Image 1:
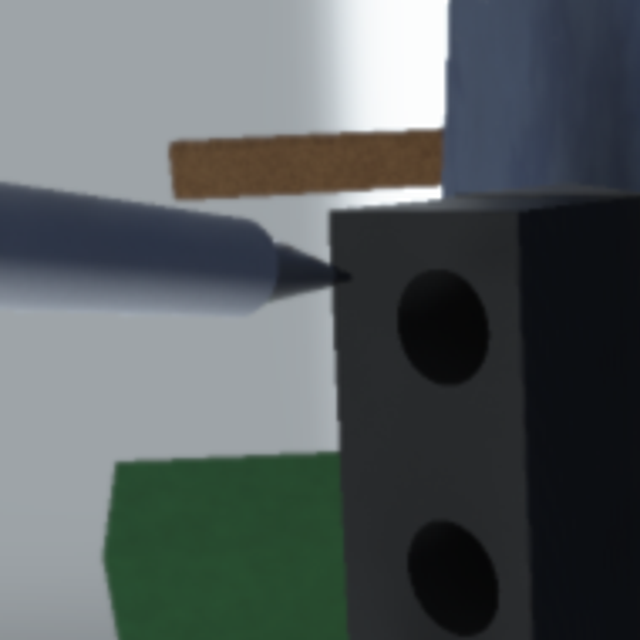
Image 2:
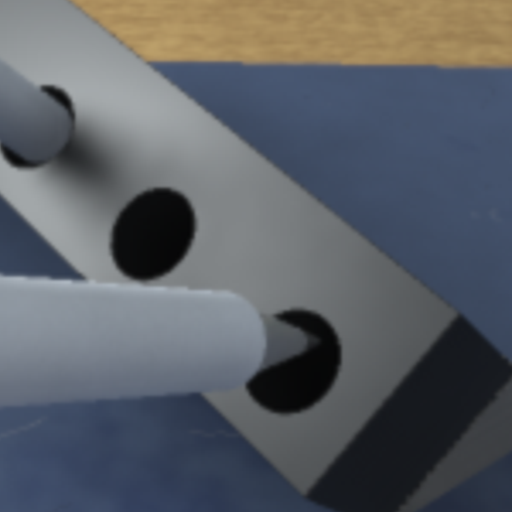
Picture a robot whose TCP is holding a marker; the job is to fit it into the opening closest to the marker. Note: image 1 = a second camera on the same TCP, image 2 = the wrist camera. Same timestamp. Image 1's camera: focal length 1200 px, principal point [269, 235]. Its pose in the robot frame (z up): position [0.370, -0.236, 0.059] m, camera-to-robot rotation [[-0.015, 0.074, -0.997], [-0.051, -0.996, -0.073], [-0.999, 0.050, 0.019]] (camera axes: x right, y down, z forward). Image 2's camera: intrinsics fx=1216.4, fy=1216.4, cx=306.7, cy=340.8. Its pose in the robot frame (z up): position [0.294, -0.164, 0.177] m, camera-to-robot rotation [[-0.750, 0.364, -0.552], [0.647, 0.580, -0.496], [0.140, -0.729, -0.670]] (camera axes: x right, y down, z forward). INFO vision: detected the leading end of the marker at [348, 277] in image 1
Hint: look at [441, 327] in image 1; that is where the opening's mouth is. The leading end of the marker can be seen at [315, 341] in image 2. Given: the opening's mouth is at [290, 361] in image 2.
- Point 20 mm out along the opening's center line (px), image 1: [353, 346]
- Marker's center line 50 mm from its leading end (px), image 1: [132, 258]
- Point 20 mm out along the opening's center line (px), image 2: [236, 326]
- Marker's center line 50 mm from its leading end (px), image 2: [133, 341]
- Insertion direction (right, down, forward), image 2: [0.41, 0.28, 0.87]
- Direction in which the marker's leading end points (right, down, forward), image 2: [0.44, 0.00, 0.90]
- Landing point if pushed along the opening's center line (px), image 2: [350, 365]
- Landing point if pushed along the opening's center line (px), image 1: [409, 268]
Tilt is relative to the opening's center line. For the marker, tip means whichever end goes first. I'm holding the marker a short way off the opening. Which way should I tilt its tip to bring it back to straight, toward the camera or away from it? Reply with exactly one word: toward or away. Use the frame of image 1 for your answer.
toward
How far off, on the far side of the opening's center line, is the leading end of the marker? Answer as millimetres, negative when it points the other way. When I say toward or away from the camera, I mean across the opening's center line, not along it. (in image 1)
4.2
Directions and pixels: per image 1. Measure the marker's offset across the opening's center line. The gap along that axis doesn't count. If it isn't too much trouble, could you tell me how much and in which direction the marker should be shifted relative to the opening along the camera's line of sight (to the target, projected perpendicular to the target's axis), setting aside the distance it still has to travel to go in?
4.2 mm toward the camera
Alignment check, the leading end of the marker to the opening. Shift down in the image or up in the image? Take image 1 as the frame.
Down
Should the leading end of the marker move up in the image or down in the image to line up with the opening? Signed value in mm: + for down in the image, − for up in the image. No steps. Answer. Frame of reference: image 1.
10.1
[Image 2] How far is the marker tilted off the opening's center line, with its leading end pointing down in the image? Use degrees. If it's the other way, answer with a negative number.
-16
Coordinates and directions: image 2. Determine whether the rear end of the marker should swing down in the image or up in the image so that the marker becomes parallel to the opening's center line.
Up
